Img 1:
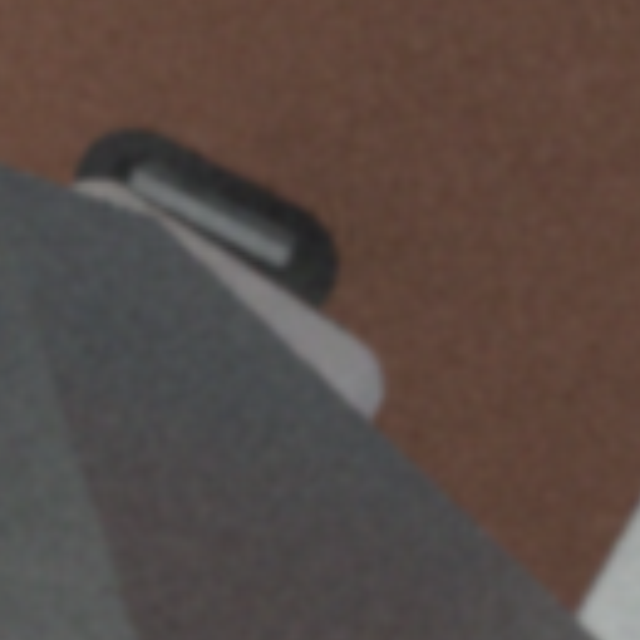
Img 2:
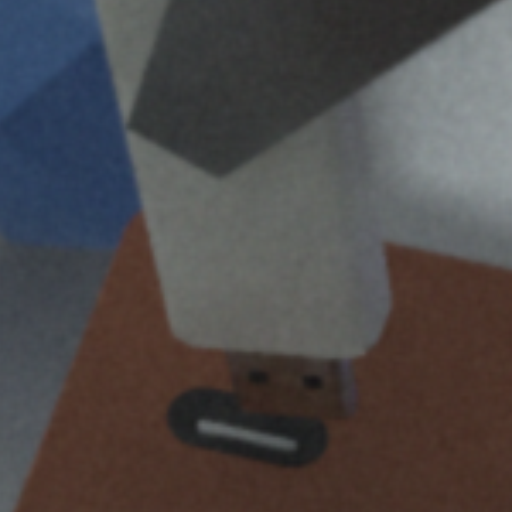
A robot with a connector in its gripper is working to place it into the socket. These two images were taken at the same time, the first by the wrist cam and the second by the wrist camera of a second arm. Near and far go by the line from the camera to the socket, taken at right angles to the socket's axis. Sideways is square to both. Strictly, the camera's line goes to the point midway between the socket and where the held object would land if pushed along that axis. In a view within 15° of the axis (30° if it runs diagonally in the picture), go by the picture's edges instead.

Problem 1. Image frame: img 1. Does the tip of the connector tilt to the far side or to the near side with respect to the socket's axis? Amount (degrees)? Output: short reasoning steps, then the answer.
Tip at (262, 308)
10 mm back along its center line: (174, 346)
If it were straight, that would be at (215, 404)
The difference has a component of 27.6 px to the near side
At about 25.79 px/mm, that's 27.6 / 25.79 = 1.1 mm
Its tail end leans asin(1.1 / 10) = 6° that way, so its tip points to the far side
Answer: Far side, 6°
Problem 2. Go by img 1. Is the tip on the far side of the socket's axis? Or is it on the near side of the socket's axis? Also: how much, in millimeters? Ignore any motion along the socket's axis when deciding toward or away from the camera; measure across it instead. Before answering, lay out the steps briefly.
Img 1: tip at (262, 308), socket at (205, 225)
Img 2: tip at (298, 406), socket at (247, 427)
Let g be the gap along the axis, d the offset away from img 1's camera, and s the offset to the right in img 1
s ≈ 3.4 mm
In img 1 it looks 1.6 mm out along the axis: 0.37 g + 0.93 d - 0.03 s = 1.6
In img 2 it looks 1.5 mm out along the axis: 0.63 g - 0.75 d - 0.18 s = 1.5
Solving: g = 3.8 mm, d = 0.3 mm
Answer: Far side, 0.3 mm
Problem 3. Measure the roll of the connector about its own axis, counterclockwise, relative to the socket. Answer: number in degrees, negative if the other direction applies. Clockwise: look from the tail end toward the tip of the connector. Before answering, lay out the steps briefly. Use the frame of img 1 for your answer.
Across its tip, its midline runs from (173, 249) to (355, 369)
Matched to the socket, that would run from (171, 251) to (356, 366)
So it's rolled about 2° clockwise
Answer: -2
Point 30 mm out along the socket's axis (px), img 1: (32, 527)
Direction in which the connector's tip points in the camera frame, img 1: [0.49, -0.01, 0.87]
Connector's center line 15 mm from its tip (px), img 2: (262, 218)
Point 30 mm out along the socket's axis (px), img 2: (261, 89)
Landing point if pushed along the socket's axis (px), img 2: (295, 443)
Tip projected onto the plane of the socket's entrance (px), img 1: (279, 275)
